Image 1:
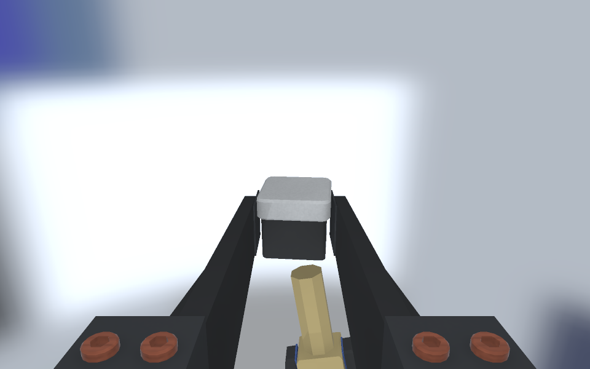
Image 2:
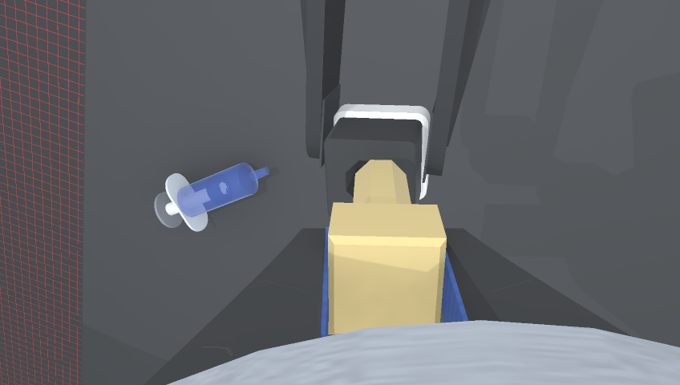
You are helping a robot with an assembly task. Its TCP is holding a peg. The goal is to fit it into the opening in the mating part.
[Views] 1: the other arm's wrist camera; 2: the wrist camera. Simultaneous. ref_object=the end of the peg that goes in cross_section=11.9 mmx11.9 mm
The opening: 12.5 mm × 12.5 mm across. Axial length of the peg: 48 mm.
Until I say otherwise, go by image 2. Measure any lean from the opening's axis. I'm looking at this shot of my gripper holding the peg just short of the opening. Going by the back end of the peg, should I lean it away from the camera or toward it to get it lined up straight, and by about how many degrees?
Away from the camera, 9.0°
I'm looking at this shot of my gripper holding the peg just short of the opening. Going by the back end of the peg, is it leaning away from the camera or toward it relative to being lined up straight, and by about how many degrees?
Toward the camera, 9.0°
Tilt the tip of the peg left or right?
Right
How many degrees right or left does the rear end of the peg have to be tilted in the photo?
7.4° left.
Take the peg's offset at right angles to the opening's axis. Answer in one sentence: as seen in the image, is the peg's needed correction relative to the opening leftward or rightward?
Its needed correction is leftward.
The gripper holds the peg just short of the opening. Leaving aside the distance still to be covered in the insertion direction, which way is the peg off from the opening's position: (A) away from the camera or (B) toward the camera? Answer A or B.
B
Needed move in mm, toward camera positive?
-6 mm
